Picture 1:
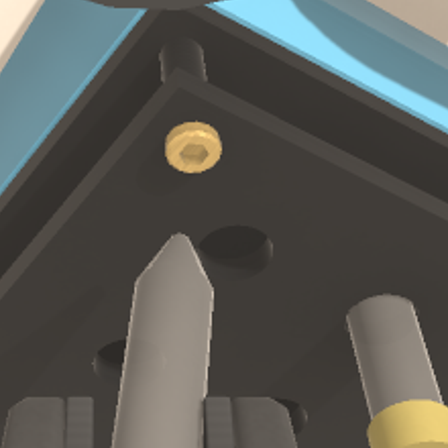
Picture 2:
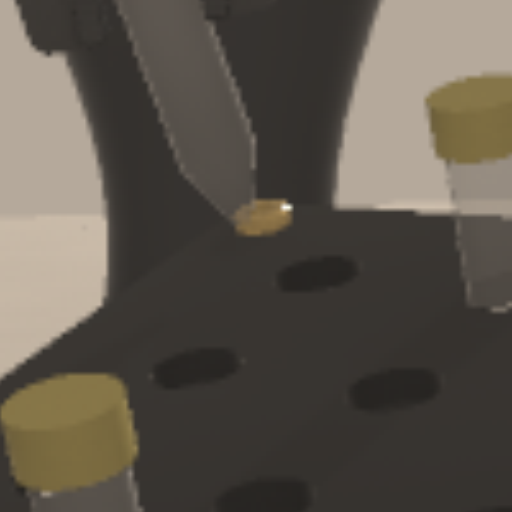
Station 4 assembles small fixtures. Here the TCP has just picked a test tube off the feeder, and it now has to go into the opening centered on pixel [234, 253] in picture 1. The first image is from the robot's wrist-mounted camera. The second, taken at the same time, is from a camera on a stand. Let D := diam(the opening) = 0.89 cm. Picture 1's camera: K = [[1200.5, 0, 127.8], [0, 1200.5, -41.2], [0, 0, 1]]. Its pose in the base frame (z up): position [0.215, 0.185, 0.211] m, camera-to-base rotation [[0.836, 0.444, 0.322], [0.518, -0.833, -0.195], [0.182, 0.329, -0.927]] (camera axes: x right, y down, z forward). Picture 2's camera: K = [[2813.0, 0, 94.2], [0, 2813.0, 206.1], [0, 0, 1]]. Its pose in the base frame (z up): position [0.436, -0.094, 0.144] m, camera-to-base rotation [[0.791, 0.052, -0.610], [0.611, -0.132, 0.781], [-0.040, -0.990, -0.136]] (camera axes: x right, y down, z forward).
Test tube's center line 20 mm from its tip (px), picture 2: (175, 42)
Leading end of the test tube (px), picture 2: (242, 220)
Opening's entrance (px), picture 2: (316, 274)
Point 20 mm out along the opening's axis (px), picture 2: (281, 86)
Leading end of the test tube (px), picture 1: (179, 240)
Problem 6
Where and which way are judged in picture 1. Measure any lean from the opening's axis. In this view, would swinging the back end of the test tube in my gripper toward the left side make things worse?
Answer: Yes
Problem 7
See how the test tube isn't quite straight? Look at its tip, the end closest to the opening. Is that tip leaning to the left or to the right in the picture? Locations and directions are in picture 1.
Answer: Right
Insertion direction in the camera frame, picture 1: [-0.04, -0.54, 0.84]
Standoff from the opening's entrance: 4.4 mm
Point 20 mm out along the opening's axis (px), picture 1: (257, 402)
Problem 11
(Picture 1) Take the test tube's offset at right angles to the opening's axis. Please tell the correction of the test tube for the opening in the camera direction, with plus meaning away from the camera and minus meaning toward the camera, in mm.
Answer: +7.7 mm
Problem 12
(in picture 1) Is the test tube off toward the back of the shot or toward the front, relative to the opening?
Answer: Toward the front
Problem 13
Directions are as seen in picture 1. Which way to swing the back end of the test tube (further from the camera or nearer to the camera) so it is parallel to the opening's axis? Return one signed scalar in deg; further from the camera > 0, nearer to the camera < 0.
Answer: 1
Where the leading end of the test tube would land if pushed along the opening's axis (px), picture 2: (250, 260)
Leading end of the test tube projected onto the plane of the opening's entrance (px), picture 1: (176, 210)
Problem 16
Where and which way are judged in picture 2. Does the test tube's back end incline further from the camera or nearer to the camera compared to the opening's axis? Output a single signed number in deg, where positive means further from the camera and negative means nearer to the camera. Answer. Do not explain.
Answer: 1
